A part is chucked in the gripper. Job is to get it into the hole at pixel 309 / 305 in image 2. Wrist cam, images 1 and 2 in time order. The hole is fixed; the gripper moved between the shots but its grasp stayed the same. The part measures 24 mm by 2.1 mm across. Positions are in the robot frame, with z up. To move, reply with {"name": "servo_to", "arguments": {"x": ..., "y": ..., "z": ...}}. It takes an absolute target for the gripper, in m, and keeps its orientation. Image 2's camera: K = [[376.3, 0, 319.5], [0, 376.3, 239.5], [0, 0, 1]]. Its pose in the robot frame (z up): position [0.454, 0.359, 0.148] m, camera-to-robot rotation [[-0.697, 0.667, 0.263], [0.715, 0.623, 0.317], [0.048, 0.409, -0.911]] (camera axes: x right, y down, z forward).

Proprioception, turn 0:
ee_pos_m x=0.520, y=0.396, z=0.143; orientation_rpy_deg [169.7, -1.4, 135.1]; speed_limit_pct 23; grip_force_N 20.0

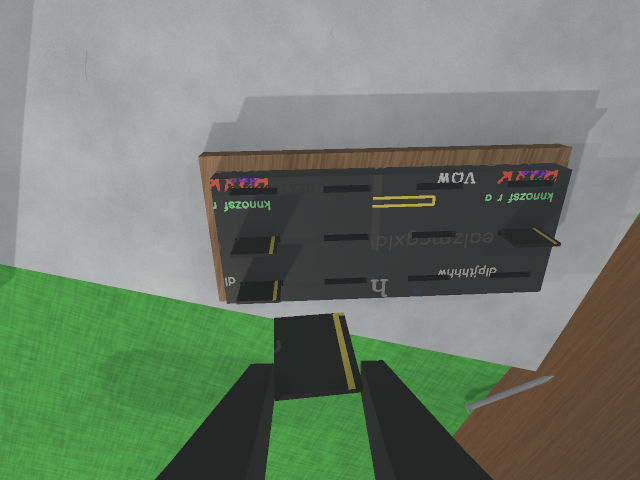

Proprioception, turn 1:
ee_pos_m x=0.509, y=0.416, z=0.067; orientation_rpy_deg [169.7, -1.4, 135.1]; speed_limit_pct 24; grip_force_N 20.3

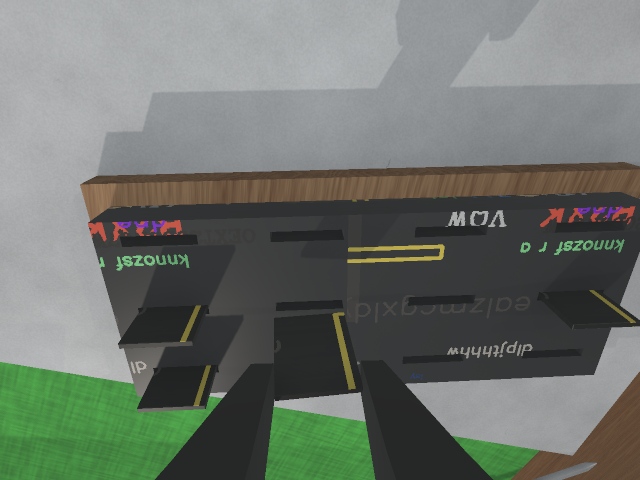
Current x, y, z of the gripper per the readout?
x=0.509, y=0.416, z=0.067
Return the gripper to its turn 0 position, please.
{"name": "servo_to", "arguments": {"x": 0.520, "y": 0.396, "z": 0.143}}
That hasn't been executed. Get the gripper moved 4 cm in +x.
{"name": "servo_to", "arguments": {"x": 0.549, "y": 0.416, "z": 0.067}}
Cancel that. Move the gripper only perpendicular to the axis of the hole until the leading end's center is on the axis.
{"name": "servo_to", "arguments": {"x": 0.511, "y": 0.419, "z": 0.067}}
